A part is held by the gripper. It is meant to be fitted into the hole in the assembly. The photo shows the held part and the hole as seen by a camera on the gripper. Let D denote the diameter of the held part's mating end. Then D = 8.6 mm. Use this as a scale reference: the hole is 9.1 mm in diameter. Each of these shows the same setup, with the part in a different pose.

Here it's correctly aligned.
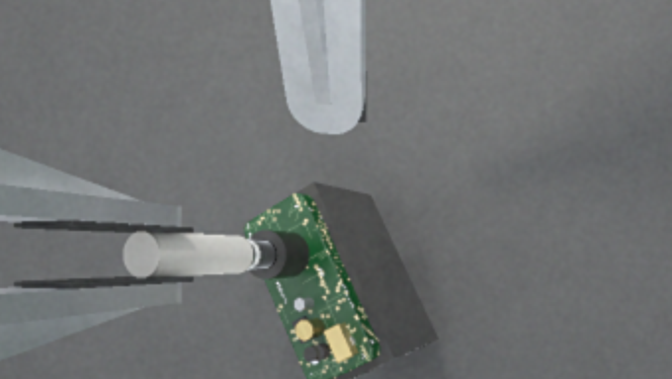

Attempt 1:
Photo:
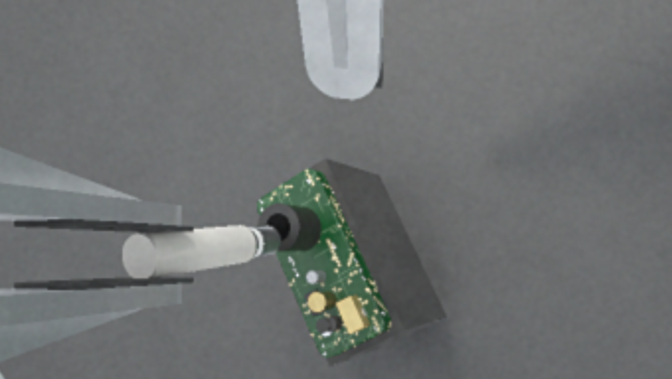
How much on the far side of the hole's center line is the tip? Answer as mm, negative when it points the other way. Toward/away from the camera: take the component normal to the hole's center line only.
0
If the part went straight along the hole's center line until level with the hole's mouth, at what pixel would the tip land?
x=277, y=240

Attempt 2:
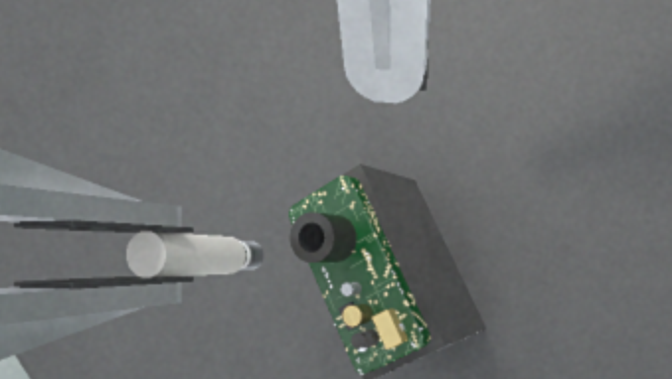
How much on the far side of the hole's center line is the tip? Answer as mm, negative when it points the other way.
20
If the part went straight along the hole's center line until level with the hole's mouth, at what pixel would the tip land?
x=254, y=255

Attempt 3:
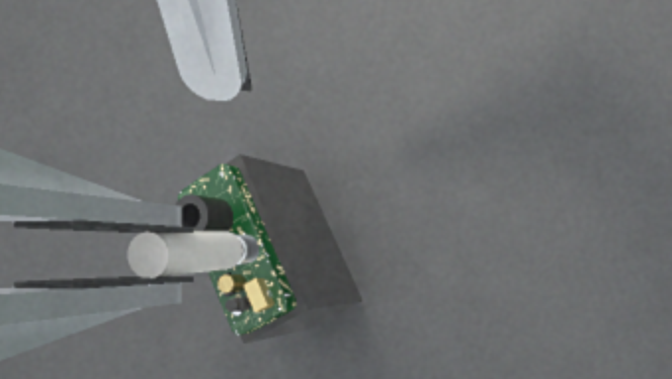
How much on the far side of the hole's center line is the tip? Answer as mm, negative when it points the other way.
-32
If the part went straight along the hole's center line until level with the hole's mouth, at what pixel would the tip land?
x=267, y=249

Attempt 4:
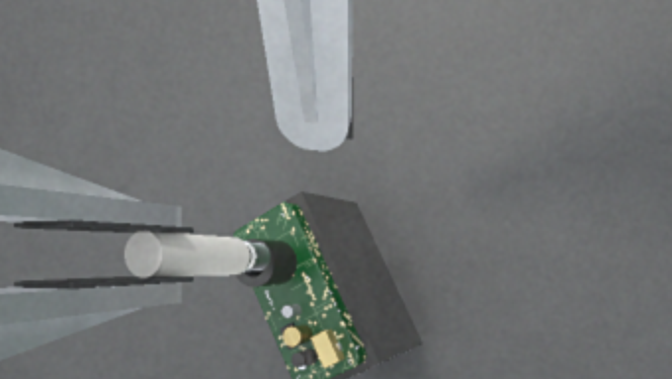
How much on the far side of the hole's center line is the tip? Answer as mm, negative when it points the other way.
-4
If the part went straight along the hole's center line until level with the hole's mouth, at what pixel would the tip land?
x=263, y=256

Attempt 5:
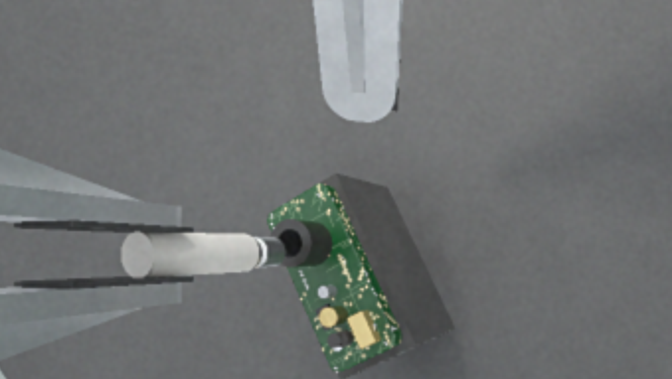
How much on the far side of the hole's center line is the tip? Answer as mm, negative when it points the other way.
1
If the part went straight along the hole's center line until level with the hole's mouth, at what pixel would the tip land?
x=286, y=252

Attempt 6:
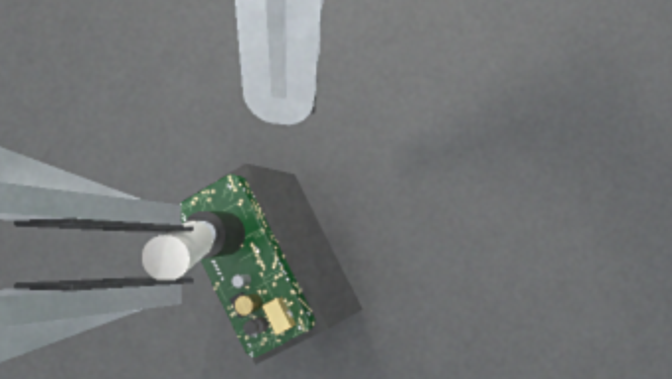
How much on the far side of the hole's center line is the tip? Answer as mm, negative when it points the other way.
-2
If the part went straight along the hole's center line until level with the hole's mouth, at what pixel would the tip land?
x=208, y=234

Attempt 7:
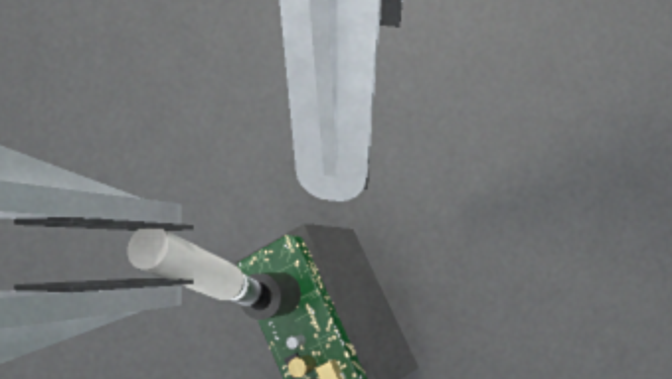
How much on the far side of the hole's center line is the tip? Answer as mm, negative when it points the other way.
-2
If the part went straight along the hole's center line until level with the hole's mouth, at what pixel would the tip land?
x=262, y=290
